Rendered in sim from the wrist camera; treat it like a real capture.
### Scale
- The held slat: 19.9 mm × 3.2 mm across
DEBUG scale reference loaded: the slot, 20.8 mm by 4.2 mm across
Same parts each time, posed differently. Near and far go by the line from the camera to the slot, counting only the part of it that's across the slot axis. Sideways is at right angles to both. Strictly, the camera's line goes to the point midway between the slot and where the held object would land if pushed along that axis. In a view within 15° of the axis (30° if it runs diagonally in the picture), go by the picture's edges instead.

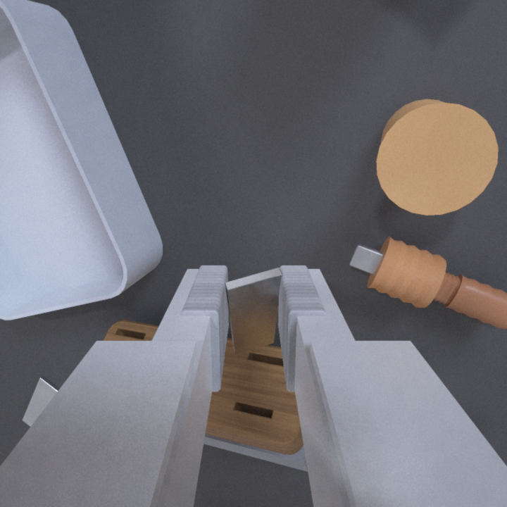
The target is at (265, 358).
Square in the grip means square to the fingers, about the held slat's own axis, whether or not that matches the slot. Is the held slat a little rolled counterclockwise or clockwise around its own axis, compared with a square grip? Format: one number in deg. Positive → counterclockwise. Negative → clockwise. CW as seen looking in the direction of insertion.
+18
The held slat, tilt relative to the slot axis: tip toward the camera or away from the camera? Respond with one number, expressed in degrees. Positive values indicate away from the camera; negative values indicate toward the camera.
+8
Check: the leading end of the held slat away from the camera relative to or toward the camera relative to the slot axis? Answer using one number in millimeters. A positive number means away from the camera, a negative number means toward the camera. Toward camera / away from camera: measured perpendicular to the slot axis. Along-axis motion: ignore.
-4.5
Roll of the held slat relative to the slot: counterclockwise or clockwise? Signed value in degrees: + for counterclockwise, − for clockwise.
+33
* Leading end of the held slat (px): (253, 346)
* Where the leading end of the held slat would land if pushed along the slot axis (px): (263, 368)
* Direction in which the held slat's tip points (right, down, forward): [0.00, 0.54, 0.84]

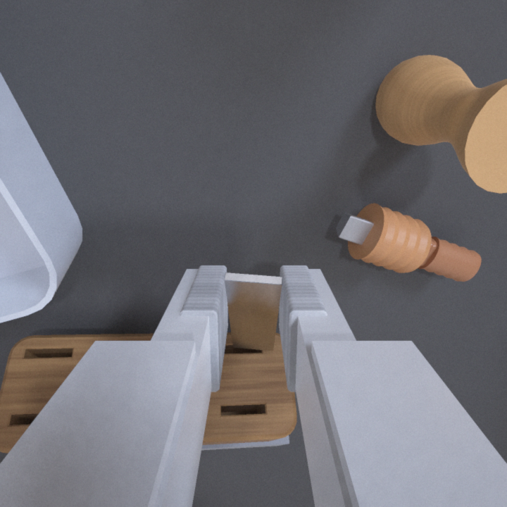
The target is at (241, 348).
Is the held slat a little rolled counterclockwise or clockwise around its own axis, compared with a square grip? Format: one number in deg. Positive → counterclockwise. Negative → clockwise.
-5
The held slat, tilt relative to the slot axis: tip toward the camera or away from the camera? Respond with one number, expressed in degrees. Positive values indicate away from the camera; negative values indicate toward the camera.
-1
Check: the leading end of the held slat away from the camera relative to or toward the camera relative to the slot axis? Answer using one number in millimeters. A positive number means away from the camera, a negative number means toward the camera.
+3.5
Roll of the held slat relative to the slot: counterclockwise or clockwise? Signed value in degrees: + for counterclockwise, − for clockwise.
-9
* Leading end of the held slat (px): (253, 346)
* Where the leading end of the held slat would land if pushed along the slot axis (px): (253, 347)
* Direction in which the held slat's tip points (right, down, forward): [0.00, 0.54, 0.84]

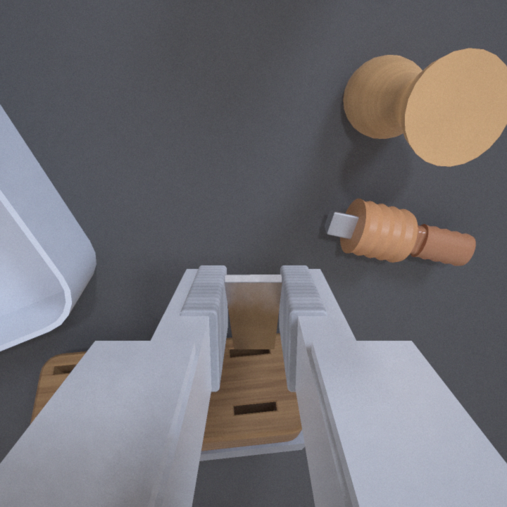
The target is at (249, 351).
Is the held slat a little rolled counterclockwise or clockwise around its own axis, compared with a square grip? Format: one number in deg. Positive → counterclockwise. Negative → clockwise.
0
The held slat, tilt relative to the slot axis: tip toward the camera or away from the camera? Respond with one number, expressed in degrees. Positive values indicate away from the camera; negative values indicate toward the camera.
0
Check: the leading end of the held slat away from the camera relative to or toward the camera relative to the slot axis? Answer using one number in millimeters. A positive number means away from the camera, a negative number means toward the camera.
-1.2
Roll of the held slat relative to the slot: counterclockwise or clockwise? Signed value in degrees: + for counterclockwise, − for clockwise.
-6
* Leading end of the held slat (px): (254, 346)
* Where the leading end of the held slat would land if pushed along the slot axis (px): (254, 353)
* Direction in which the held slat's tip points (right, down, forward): [0.01, 0.54, 0.84]

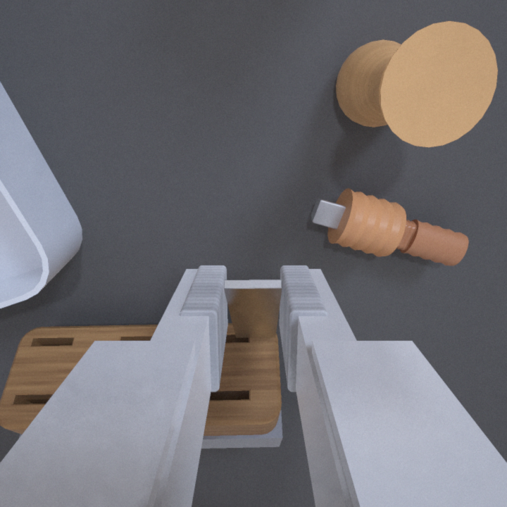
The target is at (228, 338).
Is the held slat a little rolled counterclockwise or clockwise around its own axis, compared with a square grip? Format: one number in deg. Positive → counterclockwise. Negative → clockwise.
0
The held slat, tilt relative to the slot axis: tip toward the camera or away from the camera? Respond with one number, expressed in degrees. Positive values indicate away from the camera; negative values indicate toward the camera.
+8
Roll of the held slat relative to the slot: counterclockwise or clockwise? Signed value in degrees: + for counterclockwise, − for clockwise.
-1
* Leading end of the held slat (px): (255, 334)
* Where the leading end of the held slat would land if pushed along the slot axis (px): (255, 337)
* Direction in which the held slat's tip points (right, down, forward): [0.02, 0.44, 0.90]

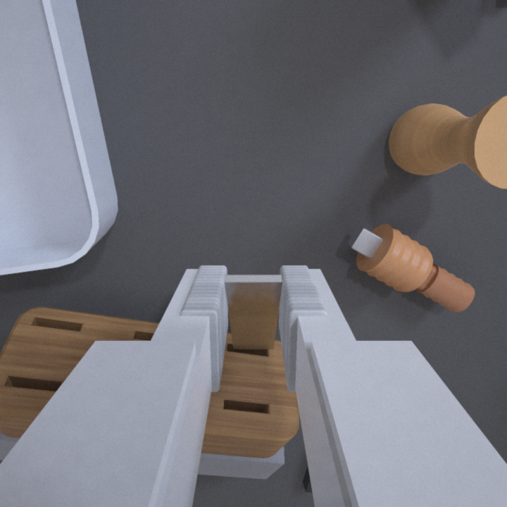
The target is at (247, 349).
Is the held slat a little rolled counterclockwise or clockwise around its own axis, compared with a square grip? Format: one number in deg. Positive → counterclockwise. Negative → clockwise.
0
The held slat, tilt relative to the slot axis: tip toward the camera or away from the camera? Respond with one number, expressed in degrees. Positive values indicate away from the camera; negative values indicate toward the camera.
+15
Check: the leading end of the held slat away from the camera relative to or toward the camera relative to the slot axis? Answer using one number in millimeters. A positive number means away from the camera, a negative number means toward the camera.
+1.4
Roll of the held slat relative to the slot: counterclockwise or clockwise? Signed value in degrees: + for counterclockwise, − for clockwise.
+2
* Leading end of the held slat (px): (253, 346)
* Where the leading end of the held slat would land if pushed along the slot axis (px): (252, 348)
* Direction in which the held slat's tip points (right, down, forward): [0.00, 0.54, 0.84]

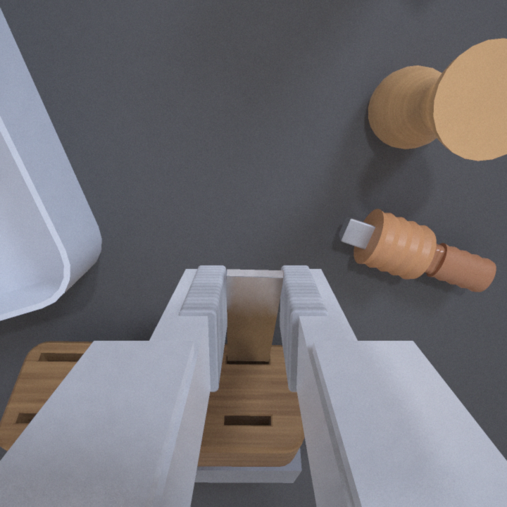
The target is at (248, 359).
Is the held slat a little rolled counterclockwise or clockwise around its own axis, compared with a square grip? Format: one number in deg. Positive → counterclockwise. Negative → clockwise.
0
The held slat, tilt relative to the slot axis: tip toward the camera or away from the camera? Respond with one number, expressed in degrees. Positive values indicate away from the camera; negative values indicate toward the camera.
0
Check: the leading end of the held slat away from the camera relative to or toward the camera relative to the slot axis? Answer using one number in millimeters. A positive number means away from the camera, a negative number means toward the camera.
+0.2
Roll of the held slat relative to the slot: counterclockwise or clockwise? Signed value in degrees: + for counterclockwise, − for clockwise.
0
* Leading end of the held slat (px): (248, 358)
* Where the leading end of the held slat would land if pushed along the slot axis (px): (248, 359)
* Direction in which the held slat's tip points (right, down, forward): [-0.04, 0.63, 0.77]

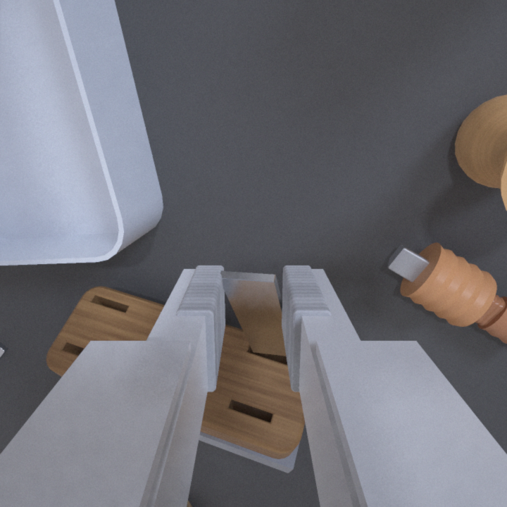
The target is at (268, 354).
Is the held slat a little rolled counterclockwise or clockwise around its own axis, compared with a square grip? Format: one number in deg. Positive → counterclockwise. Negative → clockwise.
-11
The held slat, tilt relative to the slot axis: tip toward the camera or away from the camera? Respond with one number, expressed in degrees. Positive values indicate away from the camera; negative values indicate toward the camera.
-2
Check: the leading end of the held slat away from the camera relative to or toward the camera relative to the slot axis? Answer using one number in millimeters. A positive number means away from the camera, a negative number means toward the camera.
-0.2
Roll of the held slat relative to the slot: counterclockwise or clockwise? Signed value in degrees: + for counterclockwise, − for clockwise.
+8
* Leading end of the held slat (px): (273, 351)
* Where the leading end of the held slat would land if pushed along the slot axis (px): (272, 355)
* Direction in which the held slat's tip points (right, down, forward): [0.17, 0.57, 0.80]
